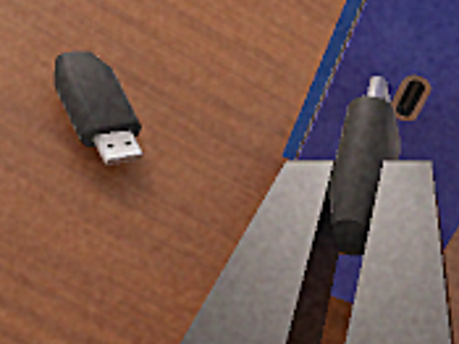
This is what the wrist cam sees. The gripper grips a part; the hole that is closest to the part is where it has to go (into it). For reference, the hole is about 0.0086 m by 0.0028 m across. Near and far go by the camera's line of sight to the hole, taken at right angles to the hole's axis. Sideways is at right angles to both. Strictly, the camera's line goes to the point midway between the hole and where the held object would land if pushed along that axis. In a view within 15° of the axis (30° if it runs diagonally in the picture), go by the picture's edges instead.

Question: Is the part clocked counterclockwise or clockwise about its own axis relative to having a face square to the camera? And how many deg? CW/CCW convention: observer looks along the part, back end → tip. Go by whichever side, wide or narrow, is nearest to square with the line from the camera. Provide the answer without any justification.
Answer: counterclockwise, 17°
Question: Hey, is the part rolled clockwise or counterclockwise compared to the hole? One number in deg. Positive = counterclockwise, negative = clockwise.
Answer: 27
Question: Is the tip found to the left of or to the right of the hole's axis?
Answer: left
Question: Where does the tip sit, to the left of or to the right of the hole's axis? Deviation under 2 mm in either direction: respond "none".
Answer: left
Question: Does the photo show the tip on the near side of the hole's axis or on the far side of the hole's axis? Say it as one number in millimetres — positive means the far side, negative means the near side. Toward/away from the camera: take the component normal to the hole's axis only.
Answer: -2.4
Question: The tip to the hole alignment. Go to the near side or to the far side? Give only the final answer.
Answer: far side
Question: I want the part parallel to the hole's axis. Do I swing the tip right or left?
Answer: right
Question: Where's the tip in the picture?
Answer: (381, 94)
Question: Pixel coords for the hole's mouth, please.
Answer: (410, 98)
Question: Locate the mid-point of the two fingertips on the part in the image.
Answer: (366, 180)
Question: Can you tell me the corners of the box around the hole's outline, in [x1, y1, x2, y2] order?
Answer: [396, 80, 424, 116]
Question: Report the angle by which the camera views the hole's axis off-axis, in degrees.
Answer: 42°
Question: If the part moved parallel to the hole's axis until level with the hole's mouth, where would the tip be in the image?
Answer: (387, 78)
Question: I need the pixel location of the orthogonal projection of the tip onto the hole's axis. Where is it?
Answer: (405, 114)
